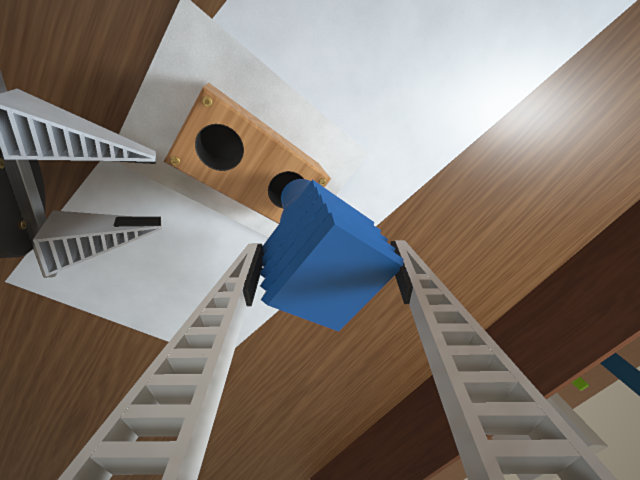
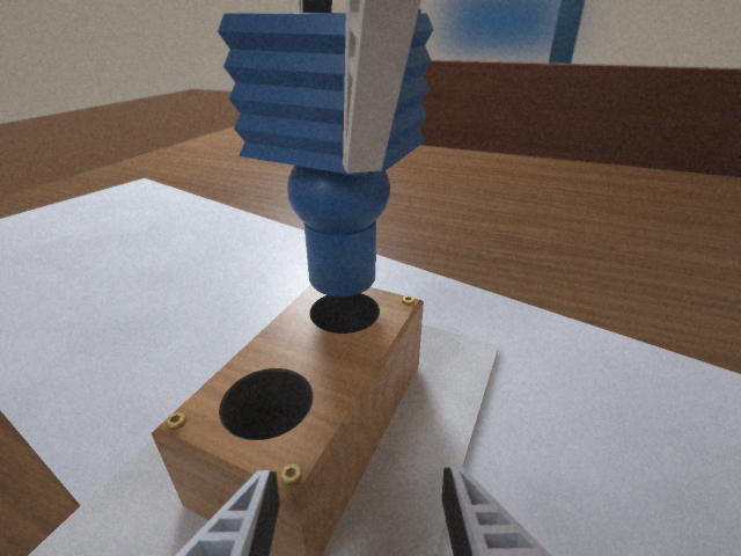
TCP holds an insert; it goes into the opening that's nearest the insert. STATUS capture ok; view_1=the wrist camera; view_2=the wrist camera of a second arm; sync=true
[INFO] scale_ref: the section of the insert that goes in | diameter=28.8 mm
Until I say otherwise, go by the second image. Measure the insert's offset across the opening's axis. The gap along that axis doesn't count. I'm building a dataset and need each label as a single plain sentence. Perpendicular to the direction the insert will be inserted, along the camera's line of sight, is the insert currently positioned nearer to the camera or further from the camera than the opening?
It is positioned further from the camera.
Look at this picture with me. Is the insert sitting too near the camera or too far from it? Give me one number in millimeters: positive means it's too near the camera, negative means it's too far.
-7.4 mm
